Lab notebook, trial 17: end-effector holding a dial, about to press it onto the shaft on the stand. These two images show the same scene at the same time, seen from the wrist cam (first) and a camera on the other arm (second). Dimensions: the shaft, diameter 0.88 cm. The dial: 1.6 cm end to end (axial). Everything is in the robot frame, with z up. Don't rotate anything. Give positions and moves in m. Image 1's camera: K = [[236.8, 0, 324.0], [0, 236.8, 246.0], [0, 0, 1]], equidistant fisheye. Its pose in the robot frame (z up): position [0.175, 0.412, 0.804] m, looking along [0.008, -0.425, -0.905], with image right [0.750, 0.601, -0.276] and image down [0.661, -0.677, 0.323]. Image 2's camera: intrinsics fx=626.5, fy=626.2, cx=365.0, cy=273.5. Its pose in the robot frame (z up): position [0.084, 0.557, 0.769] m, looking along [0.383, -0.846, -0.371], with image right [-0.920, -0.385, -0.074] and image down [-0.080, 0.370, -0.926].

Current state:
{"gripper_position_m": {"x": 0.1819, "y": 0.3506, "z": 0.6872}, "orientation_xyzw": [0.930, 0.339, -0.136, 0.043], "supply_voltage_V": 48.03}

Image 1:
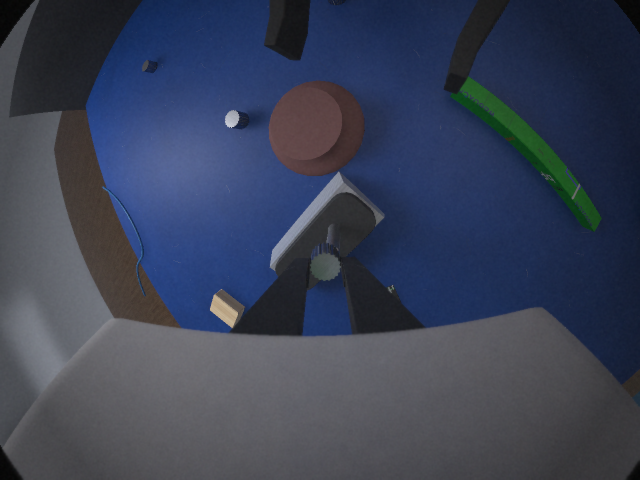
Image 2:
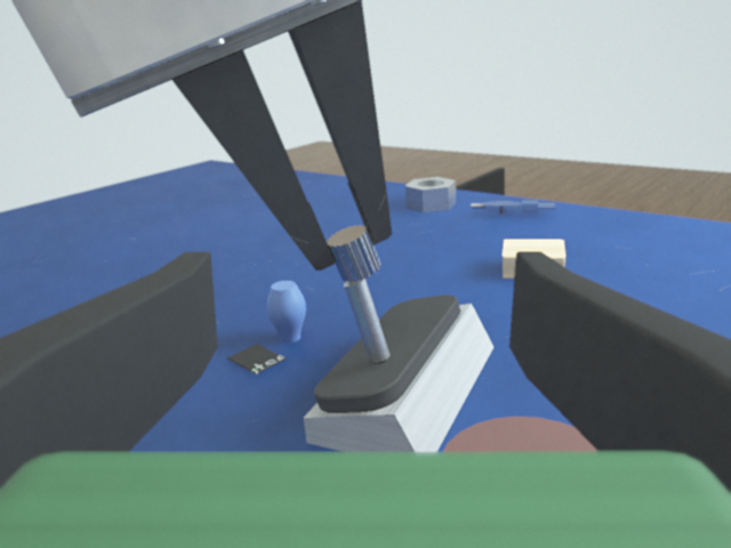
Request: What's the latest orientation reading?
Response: [0.930, 0.339, -0.136, 0.043]
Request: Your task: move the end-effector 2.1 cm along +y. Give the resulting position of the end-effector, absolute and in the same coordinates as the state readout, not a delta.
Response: {"x": 0.1819, "y": 0.3716, "z": 0.6872}
